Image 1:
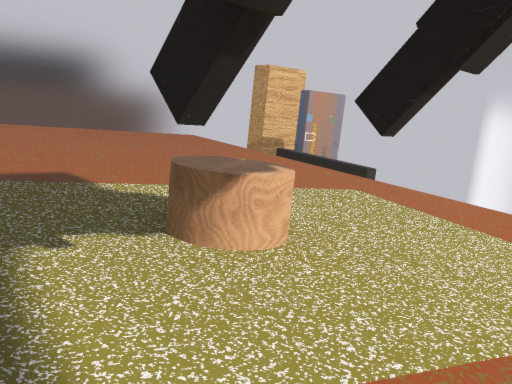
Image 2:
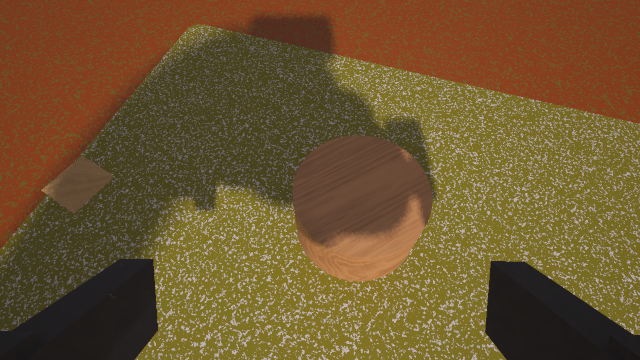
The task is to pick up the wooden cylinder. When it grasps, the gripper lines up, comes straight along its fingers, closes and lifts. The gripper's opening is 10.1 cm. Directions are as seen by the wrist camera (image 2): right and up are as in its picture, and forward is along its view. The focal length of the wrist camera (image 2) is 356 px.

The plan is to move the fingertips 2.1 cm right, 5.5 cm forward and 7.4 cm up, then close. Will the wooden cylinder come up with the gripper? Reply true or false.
false

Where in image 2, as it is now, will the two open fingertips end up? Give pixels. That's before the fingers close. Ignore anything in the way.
(256, 95) and (475, 96)

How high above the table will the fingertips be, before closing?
5.7 cm
